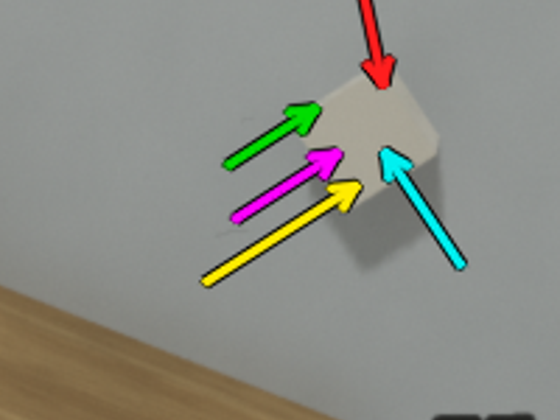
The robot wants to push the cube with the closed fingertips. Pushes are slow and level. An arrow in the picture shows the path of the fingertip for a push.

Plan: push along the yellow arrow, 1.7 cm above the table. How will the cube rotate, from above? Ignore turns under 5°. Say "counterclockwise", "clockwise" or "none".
counterclockwise
